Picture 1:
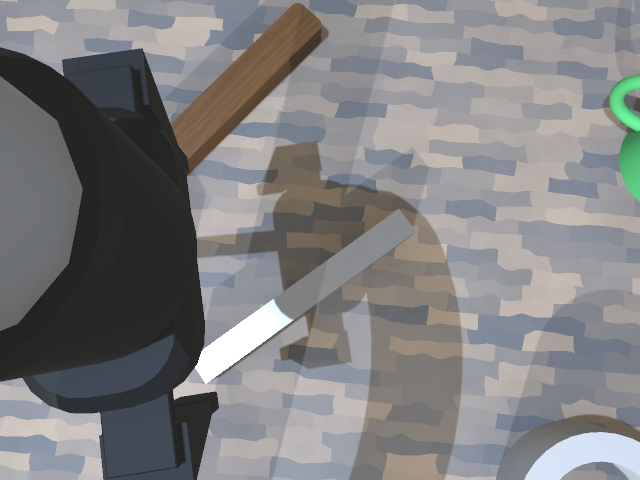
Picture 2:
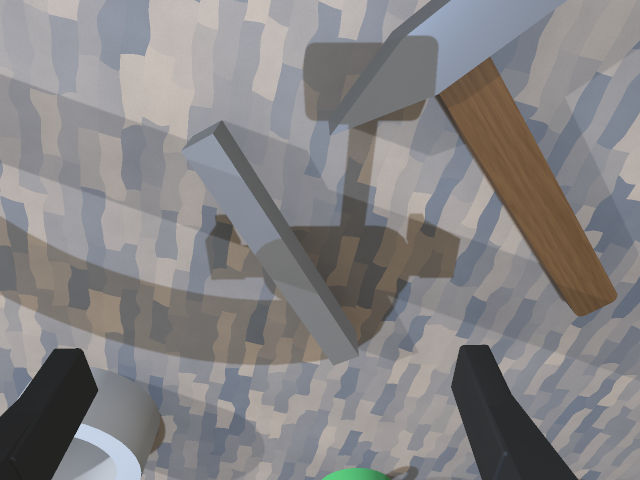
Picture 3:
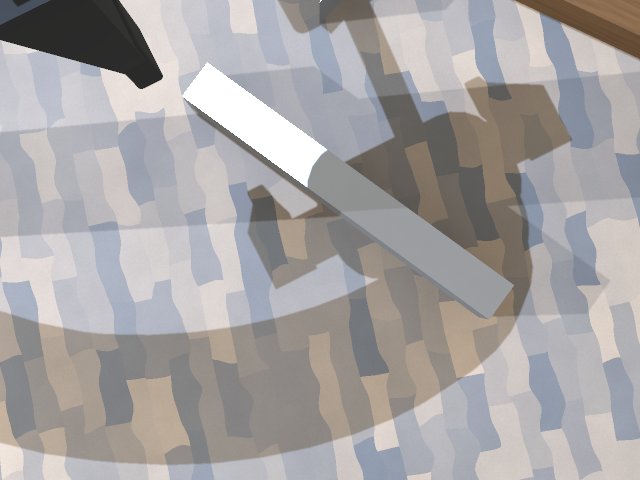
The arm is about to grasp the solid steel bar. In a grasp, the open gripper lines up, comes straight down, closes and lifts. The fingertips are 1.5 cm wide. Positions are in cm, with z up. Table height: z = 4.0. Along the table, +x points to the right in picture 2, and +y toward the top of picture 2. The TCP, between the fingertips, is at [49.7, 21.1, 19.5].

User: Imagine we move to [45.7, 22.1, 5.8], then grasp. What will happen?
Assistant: It swings in the fingers, since they grip too far from its center of mass.
